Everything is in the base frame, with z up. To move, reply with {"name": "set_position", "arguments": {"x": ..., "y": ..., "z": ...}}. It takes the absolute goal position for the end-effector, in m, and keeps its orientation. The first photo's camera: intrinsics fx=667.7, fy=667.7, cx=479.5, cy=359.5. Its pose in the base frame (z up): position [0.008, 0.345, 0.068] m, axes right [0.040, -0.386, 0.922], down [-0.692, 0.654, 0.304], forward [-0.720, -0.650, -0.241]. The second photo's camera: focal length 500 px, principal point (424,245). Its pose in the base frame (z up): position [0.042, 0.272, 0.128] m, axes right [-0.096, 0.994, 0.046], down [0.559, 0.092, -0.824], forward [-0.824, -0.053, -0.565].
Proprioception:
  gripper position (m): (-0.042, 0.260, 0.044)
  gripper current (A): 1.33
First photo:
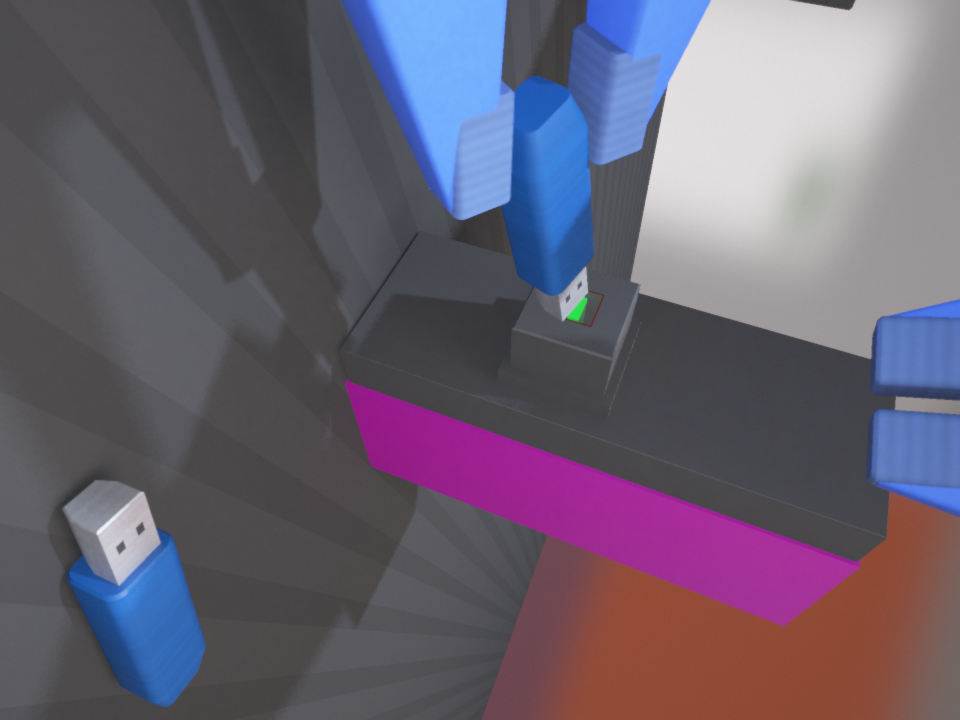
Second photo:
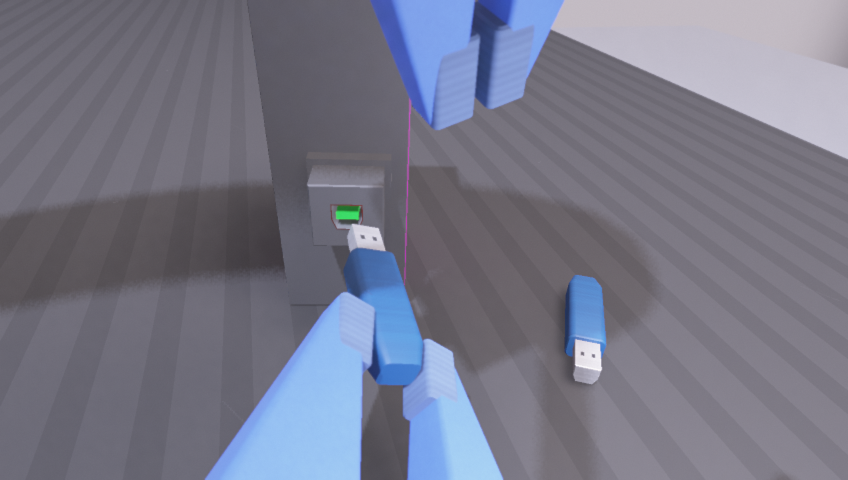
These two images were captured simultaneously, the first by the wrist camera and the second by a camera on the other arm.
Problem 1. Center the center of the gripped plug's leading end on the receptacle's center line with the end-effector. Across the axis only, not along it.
{"name": "set_position", "arguments": {"x": -0.041, "y": 0.256, "z": 0.047}}
